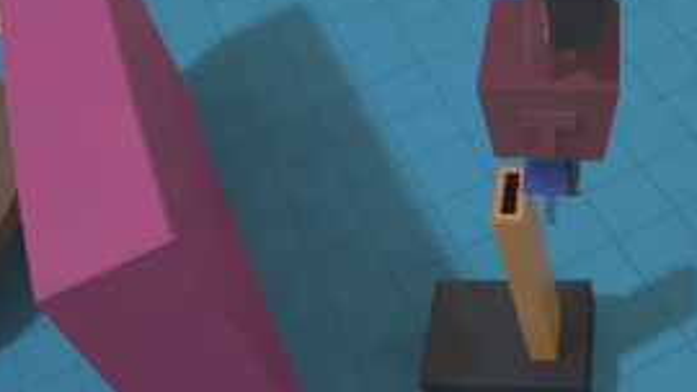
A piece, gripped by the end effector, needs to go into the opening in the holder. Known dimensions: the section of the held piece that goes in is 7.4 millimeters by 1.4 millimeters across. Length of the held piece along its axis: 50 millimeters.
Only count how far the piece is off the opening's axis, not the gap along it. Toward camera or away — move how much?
6.7 mm away from the camera.
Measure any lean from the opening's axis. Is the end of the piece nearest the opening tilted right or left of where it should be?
left
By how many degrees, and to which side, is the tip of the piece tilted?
8° to the left
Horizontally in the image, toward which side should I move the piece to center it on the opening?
The left.
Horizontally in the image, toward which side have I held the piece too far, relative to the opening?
The right.
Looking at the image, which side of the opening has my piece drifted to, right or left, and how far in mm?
Right, 5.9 mm
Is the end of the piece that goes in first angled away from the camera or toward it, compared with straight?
toward
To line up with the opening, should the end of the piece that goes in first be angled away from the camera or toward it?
away
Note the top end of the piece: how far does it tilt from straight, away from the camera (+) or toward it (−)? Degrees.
5°
